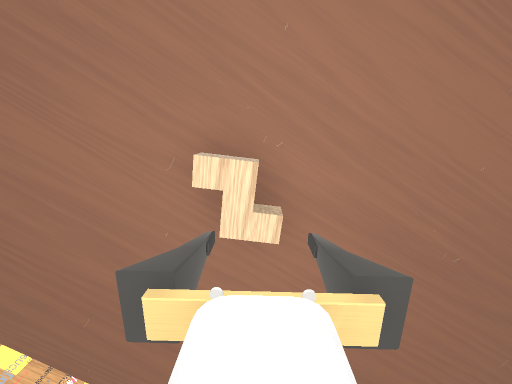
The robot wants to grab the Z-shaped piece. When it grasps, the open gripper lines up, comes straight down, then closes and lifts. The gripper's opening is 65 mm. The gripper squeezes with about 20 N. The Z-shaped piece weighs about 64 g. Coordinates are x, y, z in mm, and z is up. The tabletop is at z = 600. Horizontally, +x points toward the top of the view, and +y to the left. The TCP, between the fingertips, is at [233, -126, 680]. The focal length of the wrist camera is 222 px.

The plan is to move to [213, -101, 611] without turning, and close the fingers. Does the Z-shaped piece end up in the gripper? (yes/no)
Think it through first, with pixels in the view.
Open fingertips: [205, 224] and [268, 225]
Their height above the table: 11 mm
Way in: a finger hits the Z-shaped piece at [270, 228].
Answer: no
